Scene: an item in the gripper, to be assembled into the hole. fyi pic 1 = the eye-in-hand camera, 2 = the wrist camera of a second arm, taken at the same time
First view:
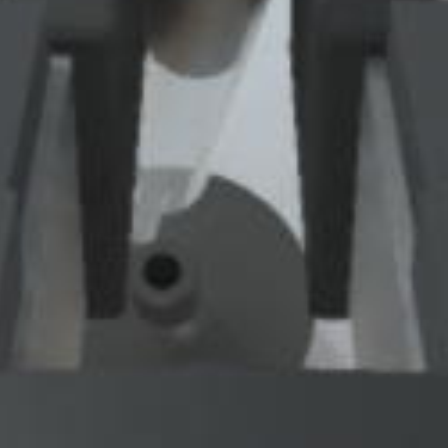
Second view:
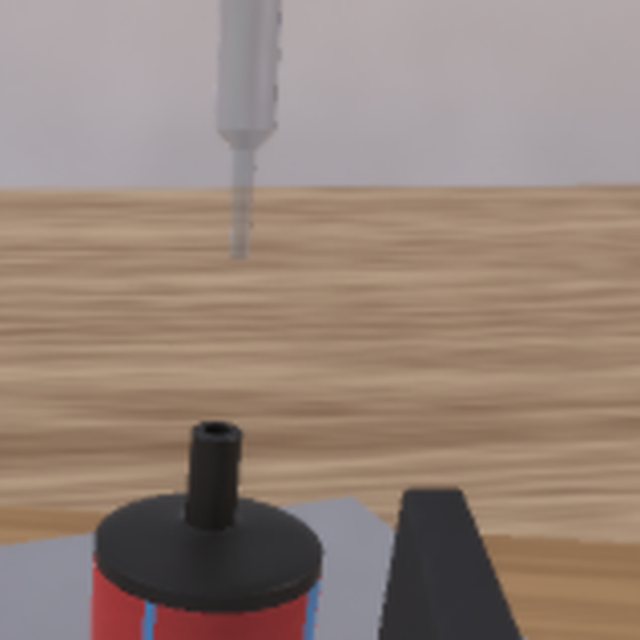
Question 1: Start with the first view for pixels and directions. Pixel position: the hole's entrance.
(162,271)
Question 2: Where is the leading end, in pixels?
(141,230)
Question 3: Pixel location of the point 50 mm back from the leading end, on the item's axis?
(197,24)
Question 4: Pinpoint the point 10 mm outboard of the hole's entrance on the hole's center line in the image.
(159,254)
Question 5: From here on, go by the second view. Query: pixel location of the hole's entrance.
(217,429)
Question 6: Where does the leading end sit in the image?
(239,256)
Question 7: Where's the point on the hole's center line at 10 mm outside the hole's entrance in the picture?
(221,372)
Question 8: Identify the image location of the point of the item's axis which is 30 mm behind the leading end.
(248,49)
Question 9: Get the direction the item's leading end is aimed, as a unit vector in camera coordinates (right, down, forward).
[-0.02, 0.93, 0.36]
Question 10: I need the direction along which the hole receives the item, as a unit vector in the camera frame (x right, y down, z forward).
[-0.04, 0.87, 0.50]
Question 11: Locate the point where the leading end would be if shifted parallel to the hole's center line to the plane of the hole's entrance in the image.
(224,434)
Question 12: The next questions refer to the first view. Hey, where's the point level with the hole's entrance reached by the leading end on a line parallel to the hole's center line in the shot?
(152,286)
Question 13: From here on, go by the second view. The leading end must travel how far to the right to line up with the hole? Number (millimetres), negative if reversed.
-1.4
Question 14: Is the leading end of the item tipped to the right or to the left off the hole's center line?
Right
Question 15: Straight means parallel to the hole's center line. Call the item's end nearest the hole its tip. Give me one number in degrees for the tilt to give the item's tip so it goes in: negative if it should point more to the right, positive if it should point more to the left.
+2.0°
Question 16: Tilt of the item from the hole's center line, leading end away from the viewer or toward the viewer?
Toward
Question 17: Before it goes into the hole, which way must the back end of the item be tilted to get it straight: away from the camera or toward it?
The back end must be tilted 8.6° toward the camera.
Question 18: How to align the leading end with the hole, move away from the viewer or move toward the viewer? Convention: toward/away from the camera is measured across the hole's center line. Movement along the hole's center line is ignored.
Away
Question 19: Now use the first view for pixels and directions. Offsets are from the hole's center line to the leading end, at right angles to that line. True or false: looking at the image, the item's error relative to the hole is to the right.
False
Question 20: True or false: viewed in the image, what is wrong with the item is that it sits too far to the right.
False
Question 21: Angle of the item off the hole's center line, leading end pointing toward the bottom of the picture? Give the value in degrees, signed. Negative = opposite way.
+5.0
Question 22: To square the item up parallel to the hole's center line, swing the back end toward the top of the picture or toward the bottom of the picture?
Down
